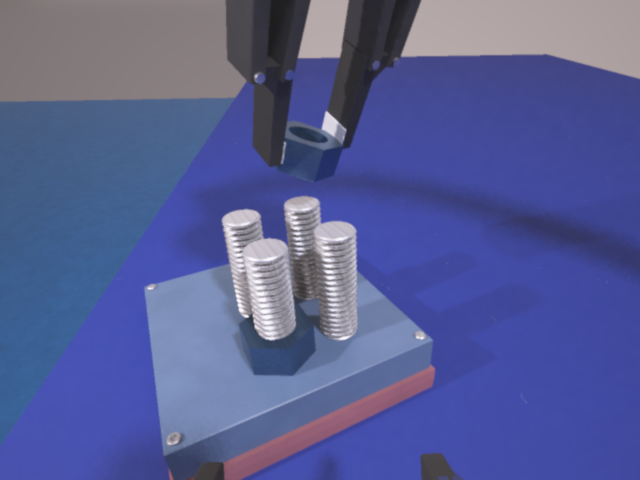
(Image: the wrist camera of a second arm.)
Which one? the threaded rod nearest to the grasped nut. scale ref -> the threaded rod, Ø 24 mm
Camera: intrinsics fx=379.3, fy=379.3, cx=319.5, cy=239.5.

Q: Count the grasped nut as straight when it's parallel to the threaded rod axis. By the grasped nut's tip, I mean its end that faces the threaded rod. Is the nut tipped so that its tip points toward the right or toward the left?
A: Its tip points toward the left.
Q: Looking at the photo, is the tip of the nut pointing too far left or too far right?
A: It's pointing too far left.
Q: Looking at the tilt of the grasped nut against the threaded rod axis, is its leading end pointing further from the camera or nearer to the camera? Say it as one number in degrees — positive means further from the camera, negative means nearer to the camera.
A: 6
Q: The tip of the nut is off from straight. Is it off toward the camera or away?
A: away
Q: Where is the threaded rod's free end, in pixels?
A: (301, 202)
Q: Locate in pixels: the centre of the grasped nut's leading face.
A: (299, 165)
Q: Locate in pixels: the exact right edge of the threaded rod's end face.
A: (318, 201)
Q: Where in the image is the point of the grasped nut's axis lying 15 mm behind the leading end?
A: (306, 142)
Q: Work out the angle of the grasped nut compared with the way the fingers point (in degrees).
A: 16
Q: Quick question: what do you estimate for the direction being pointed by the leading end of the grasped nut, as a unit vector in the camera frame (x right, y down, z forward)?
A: [-0.28, 0.81, 0.51]
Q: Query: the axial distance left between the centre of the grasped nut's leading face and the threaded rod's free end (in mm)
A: 24.8
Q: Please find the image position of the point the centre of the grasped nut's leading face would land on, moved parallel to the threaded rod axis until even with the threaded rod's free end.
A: (302, 202)
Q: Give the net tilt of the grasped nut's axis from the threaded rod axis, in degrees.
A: 20
